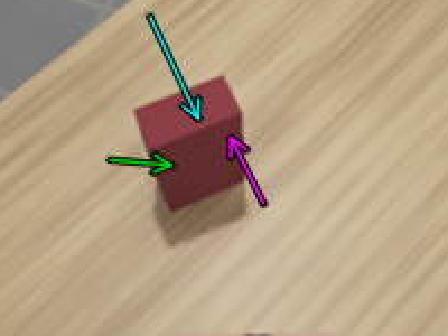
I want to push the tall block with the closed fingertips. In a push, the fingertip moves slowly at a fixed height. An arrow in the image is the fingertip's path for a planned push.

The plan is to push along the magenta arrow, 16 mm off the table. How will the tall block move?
It slides, and turns counterclockwise by about 50° (seen from above).
